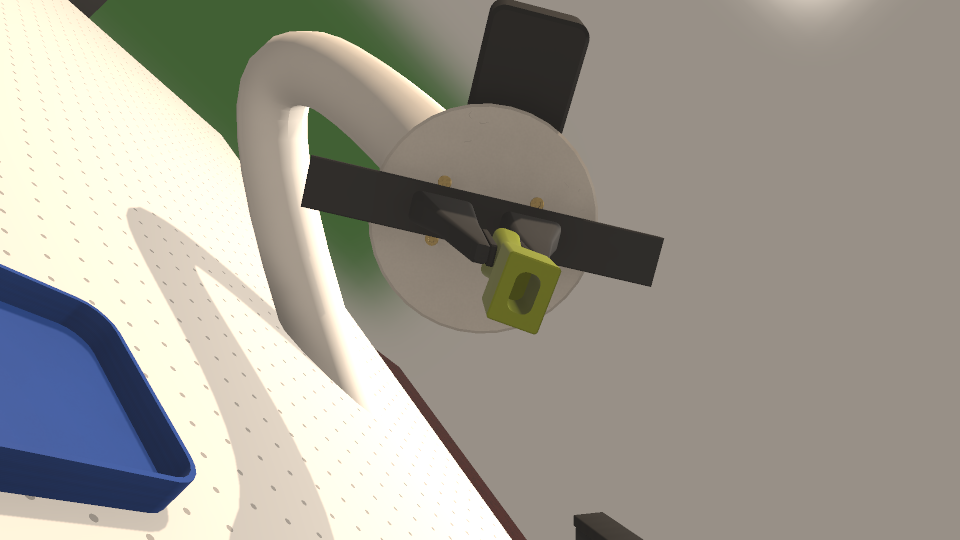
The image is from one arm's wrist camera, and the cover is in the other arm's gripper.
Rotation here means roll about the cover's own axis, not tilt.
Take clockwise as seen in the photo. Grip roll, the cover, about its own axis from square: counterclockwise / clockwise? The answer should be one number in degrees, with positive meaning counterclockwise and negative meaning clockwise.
-7.1
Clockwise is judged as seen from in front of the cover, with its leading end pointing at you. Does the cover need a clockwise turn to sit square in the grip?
no
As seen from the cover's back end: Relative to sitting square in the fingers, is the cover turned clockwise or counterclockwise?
counterclockwise
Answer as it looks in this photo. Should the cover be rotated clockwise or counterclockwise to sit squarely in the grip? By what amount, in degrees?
counterclockwise, 7.1°
